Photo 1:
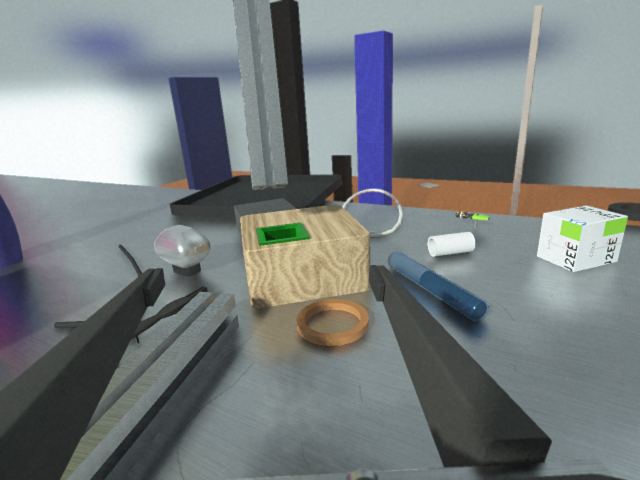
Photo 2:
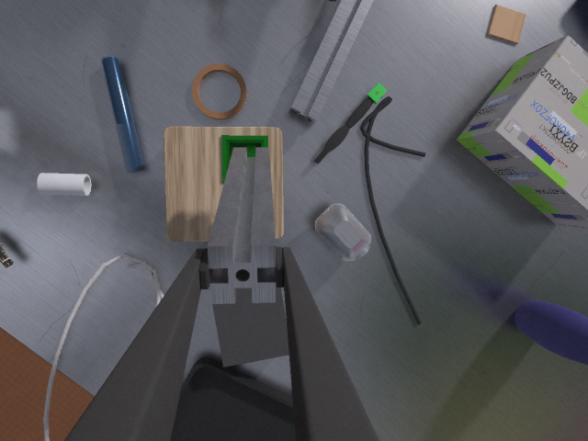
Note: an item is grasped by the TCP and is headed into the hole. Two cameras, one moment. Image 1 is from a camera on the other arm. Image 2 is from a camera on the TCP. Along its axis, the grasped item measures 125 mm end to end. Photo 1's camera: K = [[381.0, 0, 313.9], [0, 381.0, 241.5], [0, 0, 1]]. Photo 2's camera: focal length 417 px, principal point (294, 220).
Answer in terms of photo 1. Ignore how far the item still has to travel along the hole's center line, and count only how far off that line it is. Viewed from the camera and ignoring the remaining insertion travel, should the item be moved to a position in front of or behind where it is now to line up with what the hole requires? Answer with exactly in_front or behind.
in_front

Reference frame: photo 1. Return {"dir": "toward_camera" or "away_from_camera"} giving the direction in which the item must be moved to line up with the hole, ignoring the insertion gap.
{"dir": "toward_camera"}

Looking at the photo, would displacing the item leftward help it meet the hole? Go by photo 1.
No

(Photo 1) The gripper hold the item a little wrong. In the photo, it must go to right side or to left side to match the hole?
Right side

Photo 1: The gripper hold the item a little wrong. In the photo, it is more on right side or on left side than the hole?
Left side

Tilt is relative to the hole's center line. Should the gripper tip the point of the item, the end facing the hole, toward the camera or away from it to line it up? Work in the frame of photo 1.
Away from it

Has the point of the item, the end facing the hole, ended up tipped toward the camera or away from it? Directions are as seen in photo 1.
Toward the camera

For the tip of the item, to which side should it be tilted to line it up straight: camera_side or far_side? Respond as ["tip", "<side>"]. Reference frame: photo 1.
["tip", "far_side"]
